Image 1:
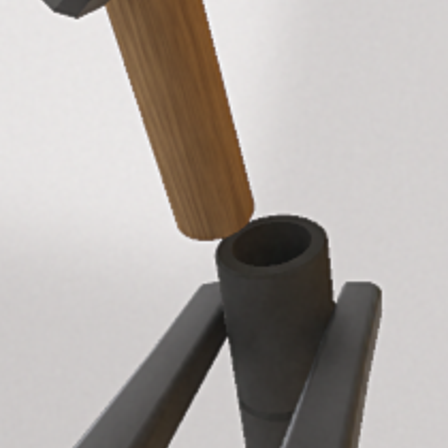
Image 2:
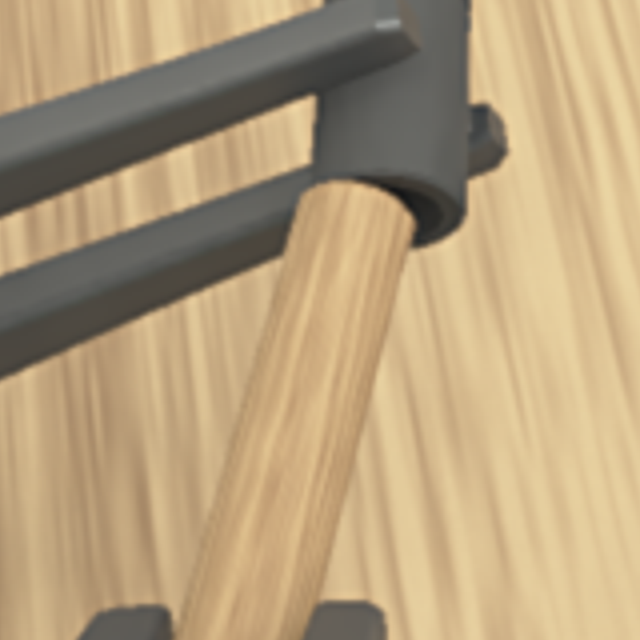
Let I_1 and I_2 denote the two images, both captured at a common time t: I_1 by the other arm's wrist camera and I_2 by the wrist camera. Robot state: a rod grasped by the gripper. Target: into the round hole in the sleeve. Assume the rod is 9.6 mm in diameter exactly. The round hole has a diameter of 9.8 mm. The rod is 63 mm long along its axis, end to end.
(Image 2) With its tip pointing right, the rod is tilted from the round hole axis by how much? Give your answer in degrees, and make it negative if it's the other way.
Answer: 11

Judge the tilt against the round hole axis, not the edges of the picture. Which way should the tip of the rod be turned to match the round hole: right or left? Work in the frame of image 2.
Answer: Left
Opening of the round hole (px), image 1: x=271, y=243
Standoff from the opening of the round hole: 3.0 mm
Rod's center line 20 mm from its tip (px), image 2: x=298, y=431
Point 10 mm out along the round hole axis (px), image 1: x=262, y=174
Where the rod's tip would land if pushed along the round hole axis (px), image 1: x=220, y=238

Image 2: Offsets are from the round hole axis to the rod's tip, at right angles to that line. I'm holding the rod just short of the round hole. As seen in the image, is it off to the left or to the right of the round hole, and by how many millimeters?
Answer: To the left, 2.4 mm

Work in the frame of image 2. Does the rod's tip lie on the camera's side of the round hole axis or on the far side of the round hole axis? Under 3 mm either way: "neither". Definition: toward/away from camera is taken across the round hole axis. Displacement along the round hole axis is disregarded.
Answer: Camera's side

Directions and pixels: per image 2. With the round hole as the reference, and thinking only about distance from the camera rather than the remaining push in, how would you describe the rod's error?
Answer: Closer to the camera than the target
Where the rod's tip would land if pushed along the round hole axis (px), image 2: x=361, y=174
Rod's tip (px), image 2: x=359, y=205
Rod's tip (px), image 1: x=217, y=217

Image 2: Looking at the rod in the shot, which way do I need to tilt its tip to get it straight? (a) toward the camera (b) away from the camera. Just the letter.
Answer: b
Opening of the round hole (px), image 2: x=387, y=215
